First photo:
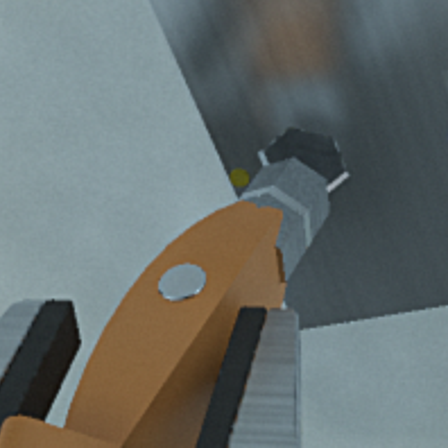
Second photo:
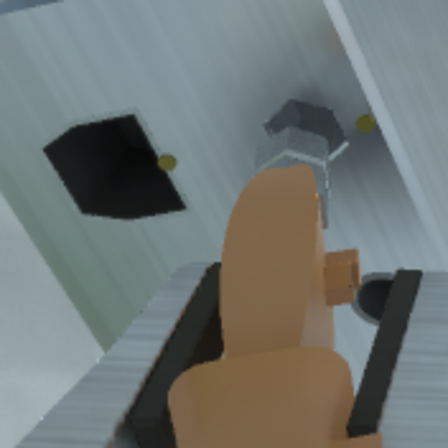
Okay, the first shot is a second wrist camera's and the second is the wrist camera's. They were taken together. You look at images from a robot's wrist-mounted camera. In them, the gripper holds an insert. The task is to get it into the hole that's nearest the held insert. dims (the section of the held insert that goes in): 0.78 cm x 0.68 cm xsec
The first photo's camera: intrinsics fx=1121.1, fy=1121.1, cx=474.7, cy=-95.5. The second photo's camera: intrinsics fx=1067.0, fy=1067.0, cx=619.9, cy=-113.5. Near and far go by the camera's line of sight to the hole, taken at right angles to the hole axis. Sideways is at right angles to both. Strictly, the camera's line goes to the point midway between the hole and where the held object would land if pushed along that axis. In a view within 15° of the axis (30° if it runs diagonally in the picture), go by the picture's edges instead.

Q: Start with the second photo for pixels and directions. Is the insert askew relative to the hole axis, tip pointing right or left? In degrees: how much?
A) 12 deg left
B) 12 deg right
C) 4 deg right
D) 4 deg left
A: A
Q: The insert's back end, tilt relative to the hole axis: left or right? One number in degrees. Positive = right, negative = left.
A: +12
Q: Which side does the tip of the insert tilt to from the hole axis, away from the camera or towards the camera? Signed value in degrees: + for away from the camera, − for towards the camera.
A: +10
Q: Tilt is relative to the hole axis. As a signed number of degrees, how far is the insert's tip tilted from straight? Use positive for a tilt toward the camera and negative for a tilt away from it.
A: -10°
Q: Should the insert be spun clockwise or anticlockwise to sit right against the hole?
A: anticlockwise
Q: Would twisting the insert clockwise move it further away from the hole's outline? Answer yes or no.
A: Yes
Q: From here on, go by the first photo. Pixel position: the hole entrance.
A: (303, 164)
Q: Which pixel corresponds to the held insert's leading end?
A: (297, 187)
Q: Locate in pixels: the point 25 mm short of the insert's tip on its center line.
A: (154, 397)
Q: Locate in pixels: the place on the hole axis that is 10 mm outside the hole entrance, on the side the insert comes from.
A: (283, 233)
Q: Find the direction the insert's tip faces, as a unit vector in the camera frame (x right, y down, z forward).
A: [0.31, -0.45, 0.84]
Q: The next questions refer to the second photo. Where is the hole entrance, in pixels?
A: (306, 134)
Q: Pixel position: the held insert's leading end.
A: (294, 156)
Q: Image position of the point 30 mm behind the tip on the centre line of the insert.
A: (272, 387)
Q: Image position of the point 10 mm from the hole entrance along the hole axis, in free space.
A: (273, 199)
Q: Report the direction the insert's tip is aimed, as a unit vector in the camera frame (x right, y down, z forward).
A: [-0.22, -0.37, 0.90]
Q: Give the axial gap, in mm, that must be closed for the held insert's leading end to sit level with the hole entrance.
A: 3.5 mm
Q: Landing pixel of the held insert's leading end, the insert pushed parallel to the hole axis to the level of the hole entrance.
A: (305, 134)
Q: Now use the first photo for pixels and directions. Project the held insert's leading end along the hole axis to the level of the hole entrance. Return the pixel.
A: (304, 164)
